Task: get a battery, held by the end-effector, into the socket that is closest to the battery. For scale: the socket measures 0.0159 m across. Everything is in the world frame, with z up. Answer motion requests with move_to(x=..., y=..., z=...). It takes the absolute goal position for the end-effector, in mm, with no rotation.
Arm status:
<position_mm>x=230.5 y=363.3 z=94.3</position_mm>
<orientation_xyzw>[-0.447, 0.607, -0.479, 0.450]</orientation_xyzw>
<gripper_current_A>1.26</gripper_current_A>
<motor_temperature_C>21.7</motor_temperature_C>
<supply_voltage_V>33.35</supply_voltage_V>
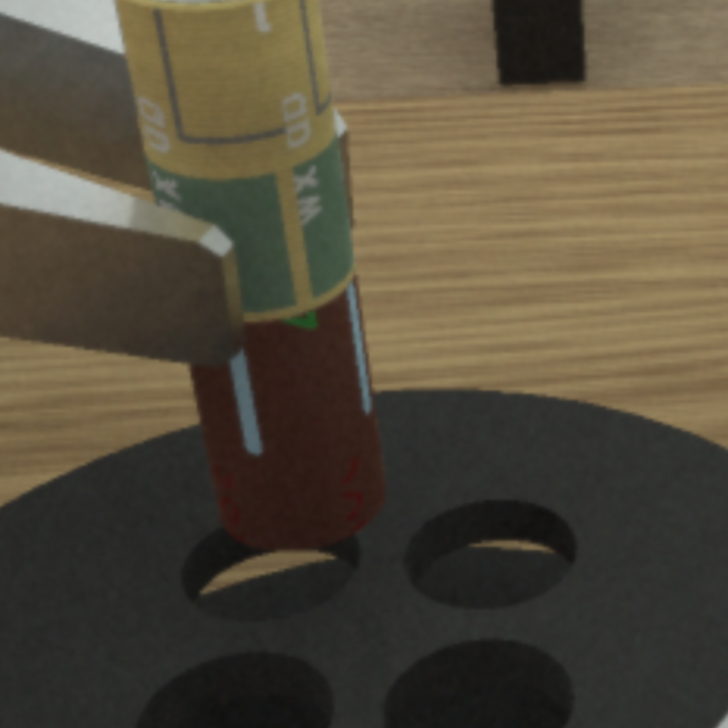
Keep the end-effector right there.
move_to(x=230.5, y=363.3, z=94.3)
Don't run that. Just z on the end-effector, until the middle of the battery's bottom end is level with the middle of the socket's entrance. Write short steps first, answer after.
Now at x=230.5 y=363.3 z=94.3
Move by x=0.0 y=0.0 z=-8.4
x: 230.5 + 0.0 = 230.5
y: 363.3 + 0.0 = 363.3
z: 94.3 - 8.4 = 85.9
Final answer: move_to(x=230.5, y=363.3, z=85.9)
